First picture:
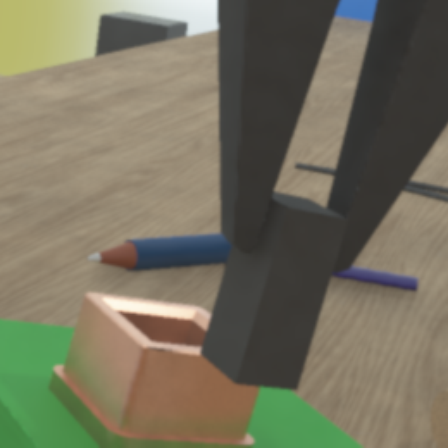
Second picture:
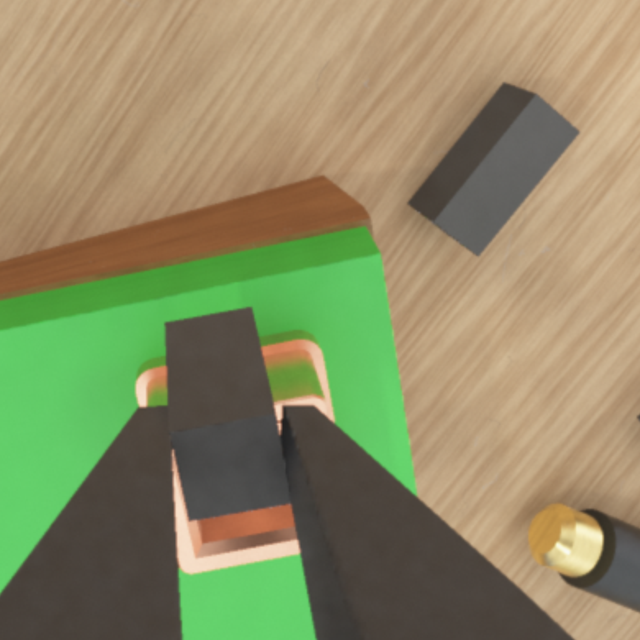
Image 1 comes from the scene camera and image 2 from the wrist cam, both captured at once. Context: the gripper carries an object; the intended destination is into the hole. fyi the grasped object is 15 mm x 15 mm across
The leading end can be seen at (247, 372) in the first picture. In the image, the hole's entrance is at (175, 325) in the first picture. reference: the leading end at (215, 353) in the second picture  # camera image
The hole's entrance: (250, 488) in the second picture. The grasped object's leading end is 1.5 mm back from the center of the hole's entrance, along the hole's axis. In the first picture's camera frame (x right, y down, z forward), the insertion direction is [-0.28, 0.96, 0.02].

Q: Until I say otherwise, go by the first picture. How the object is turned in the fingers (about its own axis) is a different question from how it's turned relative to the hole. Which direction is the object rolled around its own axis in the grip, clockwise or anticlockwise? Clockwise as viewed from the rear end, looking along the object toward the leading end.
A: anticlockwise

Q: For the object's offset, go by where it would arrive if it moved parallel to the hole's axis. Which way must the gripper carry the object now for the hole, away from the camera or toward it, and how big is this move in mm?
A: Away from the camera, 23 mm.

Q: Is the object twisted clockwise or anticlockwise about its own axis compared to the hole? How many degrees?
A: 1.1 deg clockwise

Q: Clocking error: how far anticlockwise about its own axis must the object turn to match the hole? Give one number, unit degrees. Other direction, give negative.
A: 1.1

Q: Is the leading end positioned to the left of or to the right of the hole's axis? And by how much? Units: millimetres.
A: 17 mm right

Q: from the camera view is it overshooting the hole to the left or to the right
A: to the right

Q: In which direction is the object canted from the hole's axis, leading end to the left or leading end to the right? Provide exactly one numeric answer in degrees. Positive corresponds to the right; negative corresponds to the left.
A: 0.0
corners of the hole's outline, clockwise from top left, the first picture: (111, 301), (193, 312), (241, 349), (155, 339)
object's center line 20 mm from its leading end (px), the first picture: (276, 277)
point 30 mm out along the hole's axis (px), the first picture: (213, 196)
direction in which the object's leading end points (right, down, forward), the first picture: [-0.28, 0.96, 0.02]
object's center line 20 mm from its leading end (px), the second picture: (223, 411)
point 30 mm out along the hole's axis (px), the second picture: (268, 598)
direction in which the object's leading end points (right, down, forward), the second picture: [-0.02, -0.35, 0.93]
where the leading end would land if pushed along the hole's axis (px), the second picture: (215, 349)
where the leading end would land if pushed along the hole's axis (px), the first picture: (245, 379)
